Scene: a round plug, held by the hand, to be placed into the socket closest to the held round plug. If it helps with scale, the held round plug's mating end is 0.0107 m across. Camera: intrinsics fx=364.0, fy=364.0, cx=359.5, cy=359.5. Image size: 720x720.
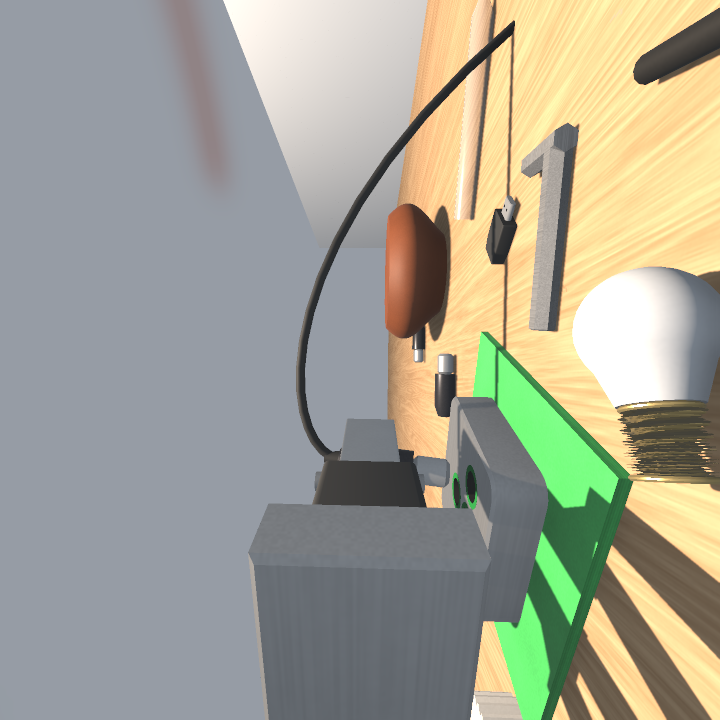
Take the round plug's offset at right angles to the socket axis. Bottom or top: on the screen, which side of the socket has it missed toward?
top
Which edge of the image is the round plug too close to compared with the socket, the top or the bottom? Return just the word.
top
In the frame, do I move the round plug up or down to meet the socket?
down
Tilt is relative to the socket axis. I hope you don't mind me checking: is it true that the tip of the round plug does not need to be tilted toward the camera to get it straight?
Yes
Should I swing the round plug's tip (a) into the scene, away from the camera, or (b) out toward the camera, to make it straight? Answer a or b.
a
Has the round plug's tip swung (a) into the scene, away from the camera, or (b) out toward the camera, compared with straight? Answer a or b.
b
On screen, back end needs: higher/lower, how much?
Lower, 6.3°
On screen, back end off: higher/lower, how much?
Higher, 6.3°
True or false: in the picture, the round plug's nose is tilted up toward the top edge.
False
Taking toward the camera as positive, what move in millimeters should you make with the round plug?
2.5 mm
